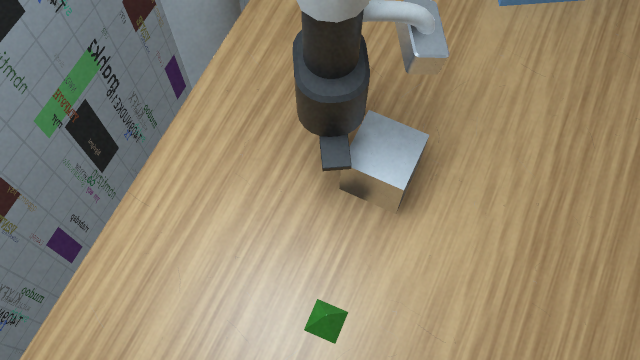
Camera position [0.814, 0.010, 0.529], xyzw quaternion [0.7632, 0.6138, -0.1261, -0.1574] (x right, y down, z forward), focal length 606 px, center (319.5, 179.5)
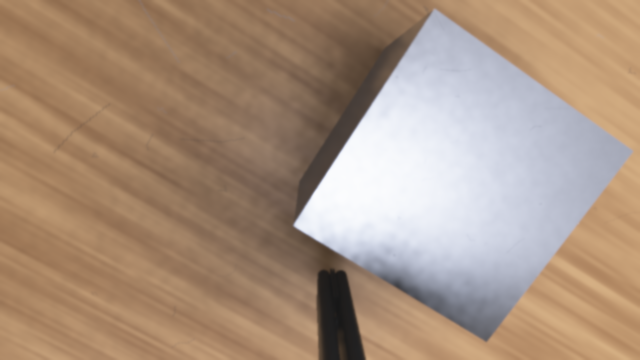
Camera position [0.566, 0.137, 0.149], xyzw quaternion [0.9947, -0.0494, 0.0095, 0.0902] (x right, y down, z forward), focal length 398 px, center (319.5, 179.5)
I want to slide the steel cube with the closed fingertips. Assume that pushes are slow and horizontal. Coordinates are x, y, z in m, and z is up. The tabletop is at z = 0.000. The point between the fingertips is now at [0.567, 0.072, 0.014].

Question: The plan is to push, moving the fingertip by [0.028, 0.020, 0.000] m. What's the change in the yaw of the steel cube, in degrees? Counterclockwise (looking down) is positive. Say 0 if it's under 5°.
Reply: 14

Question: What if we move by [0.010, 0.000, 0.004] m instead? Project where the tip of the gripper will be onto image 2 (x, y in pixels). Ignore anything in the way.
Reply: [360, 289]
